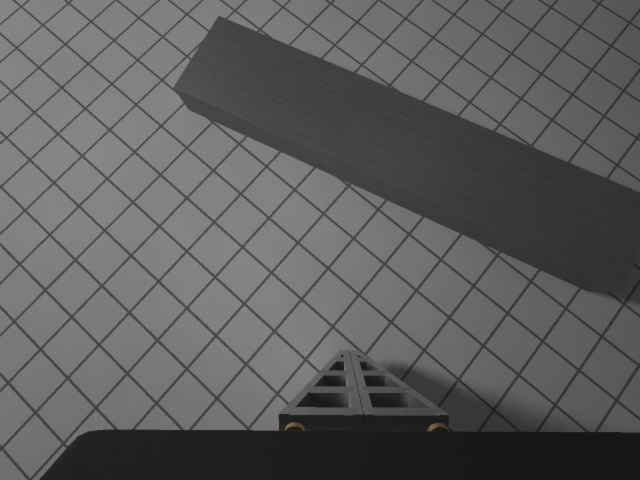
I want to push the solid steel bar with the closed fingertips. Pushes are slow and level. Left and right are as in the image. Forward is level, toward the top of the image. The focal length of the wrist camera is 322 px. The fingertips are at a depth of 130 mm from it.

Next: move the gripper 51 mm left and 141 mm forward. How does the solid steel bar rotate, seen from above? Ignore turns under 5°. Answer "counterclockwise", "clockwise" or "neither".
clockwise

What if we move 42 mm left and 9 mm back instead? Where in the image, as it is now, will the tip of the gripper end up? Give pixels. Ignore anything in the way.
(245, 385)

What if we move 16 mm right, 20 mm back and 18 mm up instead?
(402, 433)
